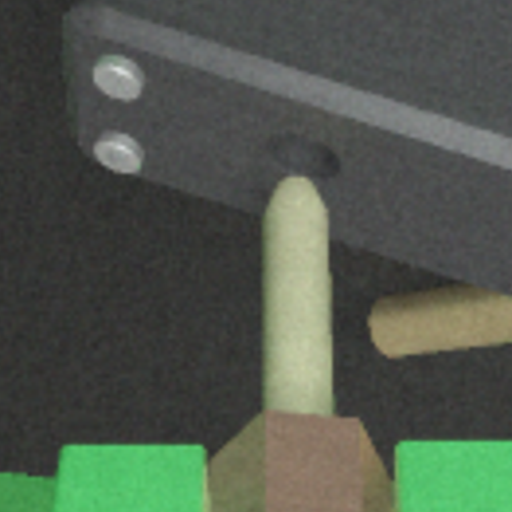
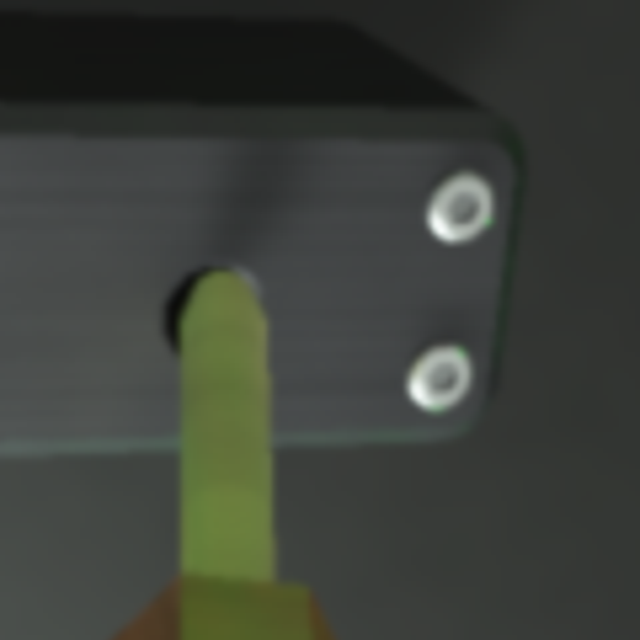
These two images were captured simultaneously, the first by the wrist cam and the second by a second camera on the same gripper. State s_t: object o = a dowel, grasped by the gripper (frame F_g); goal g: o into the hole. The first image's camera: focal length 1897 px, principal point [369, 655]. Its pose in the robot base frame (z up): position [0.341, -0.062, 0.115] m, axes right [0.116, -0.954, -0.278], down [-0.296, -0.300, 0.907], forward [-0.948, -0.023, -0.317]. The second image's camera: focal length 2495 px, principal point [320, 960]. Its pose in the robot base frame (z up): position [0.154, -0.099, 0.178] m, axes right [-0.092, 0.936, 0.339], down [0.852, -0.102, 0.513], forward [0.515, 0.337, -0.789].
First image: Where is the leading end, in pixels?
[295, 194]
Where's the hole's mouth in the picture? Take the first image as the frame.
[303, 158]
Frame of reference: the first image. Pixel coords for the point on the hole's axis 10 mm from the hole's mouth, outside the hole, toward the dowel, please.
[267, 259]
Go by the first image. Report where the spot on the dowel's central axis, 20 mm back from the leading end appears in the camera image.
[298, 359]
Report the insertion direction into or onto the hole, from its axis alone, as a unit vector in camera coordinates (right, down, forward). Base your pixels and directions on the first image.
[0.28, -0.91, 0.32]
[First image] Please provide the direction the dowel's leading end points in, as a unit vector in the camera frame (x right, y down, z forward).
[-0.03, -0.79, 0.61]
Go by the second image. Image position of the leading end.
[223, 295]
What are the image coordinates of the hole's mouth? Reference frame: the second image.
[213, 316]
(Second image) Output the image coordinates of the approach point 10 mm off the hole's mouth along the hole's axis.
[263, 367]
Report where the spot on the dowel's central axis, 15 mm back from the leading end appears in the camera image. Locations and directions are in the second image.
[226, 454]
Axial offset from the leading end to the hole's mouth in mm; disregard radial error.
2.2 mm
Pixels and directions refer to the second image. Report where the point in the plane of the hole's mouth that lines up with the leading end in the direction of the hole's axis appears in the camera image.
[212, 285]
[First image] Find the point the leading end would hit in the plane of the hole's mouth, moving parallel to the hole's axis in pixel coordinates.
[303, 172]
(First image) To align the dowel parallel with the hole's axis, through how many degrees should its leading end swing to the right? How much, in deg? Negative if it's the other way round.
13
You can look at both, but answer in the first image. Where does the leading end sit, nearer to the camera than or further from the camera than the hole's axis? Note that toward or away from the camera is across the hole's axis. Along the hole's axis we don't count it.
Further
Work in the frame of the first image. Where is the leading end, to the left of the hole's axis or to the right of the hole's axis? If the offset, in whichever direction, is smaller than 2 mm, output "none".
none
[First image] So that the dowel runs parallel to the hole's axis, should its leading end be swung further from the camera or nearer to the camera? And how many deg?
Nearer, 23 degrees
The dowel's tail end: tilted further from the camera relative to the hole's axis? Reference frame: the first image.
No
